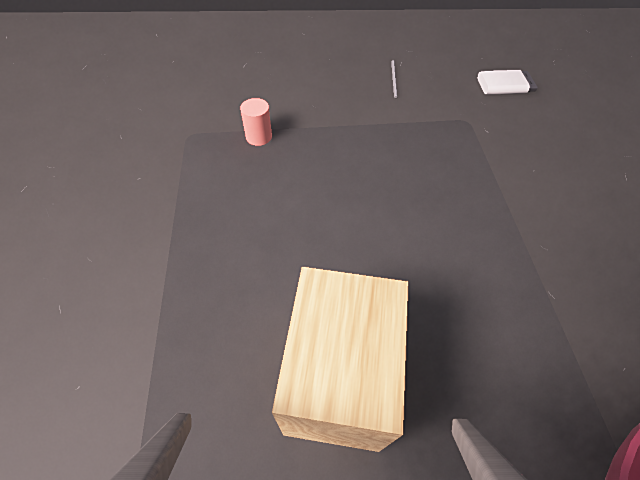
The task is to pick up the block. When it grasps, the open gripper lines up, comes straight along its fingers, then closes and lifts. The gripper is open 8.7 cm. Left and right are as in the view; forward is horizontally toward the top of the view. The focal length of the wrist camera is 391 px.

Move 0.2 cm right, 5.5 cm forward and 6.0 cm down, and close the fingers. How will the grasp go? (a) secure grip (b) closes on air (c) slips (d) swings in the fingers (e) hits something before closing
a

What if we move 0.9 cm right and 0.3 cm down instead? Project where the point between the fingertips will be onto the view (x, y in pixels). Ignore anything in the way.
[347, 424]

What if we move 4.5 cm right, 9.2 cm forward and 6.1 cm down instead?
[396, 269]

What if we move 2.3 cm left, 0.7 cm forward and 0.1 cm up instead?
[254, 401]
